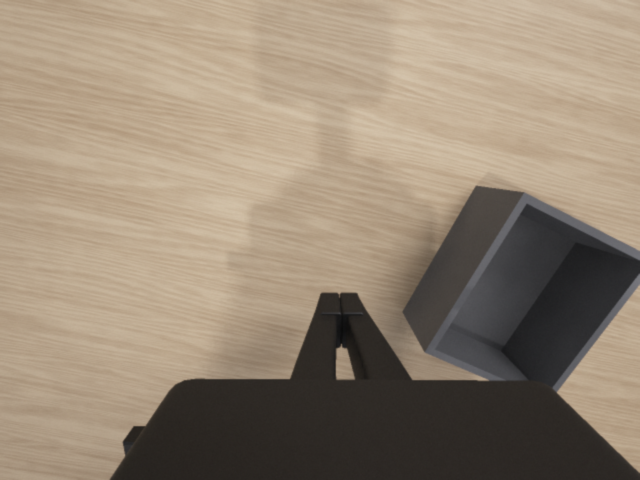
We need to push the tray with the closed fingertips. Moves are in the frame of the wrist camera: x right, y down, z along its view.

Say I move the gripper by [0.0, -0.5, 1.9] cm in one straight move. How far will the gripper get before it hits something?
All the way

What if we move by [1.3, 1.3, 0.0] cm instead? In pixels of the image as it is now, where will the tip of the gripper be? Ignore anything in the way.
[362, 331]

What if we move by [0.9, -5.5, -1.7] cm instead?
[359, 203]

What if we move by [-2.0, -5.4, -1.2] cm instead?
[301, 205]

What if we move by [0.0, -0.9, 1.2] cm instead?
[337, 288]

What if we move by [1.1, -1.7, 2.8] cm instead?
[353, 271]

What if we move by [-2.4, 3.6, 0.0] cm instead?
[294, 375]
